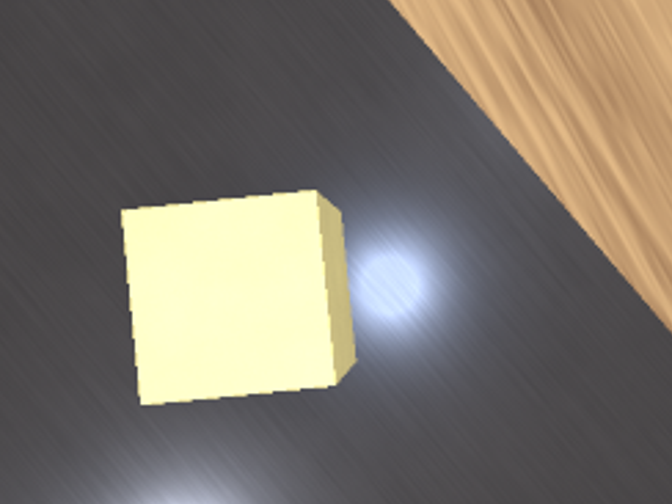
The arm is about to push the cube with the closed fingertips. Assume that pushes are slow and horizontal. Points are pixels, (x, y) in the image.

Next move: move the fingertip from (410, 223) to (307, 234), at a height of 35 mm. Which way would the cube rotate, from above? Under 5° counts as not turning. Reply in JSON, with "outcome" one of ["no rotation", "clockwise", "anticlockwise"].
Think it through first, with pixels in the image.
In the image, it goes mostly left.
The center of mass is at (254, 295).
The push's line passes above the center of mass.
Pushing left, above the center of mass, turns it counterclockwise.
Answer: {"outcome": "anticlockwise"}
